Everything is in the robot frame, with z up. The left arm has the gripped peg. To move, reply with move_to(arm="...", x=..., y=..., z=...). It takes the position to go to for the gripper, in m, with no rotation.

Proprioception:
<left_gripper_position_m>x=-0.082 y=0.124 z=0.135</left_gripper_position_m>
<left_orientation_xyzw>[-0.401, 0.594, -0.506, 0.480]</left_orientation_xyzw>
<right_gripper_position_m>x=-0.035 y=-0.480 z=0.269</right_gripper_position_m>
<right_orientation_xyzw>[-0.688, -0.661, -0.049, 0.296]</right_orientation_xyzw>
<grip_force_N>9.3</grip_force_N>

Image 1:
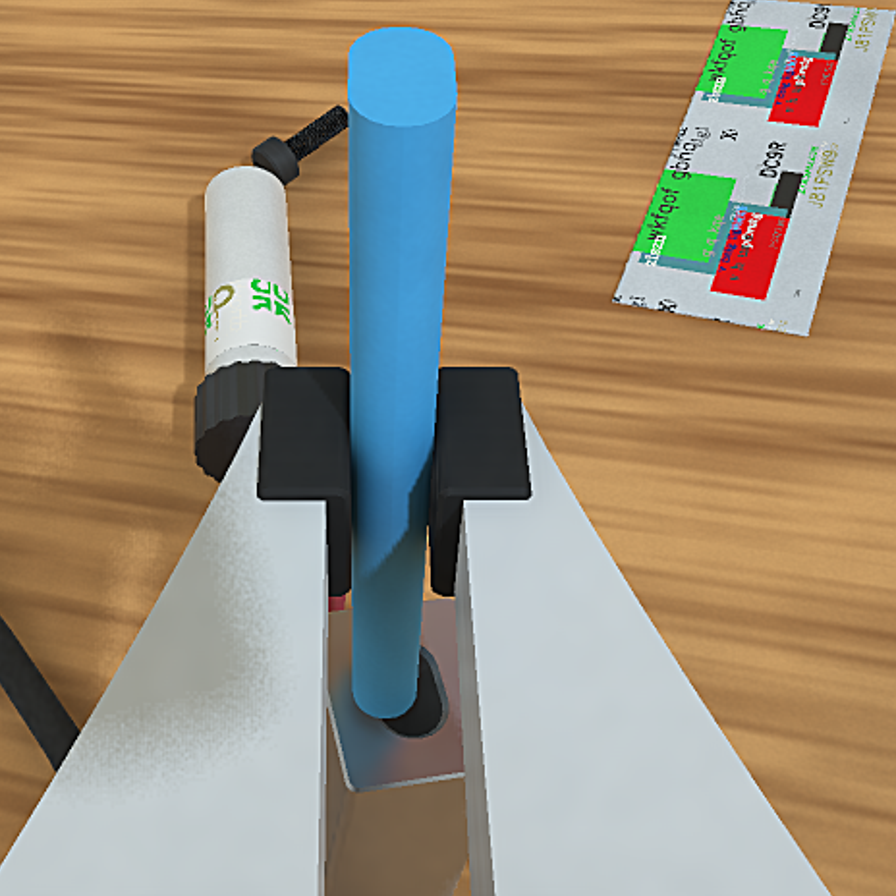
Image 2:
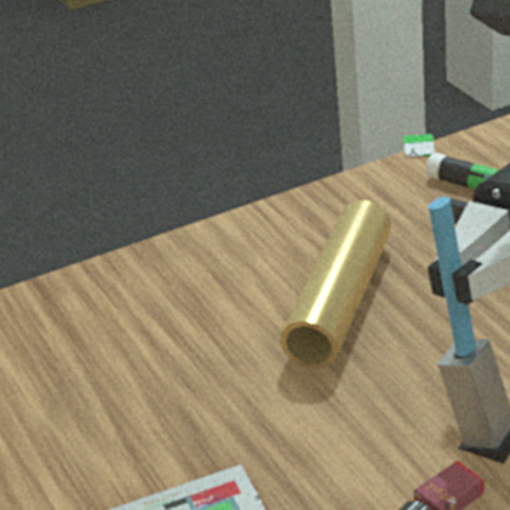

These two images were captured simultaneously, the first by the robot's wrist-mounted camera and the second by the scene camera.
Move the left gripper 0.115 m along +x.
move_to(arm="left", x=0.033, y=0.124, z=0.135)
